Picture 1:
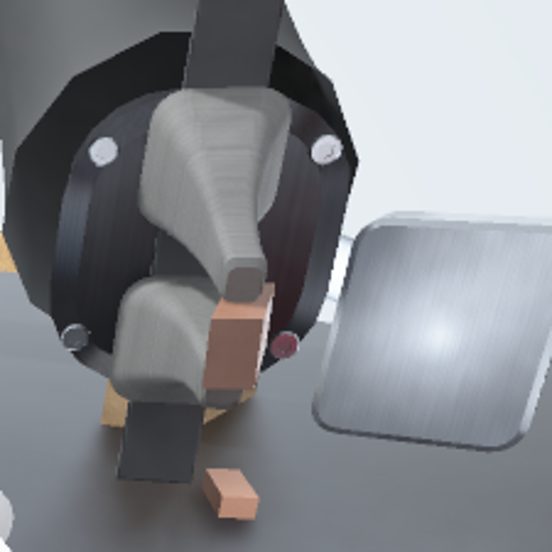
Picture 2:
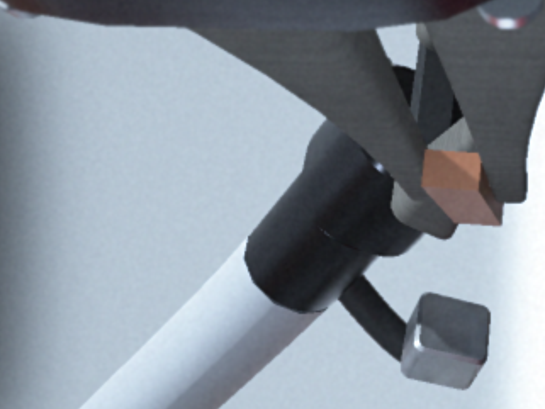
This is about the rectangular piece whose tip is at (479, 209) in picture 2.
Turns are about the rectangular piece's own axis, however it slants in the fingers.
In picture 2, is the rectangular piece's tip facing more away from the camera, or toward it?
away

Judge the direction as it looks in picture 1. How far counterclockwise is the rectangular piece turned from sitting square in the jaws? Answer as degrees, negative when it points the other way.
+3
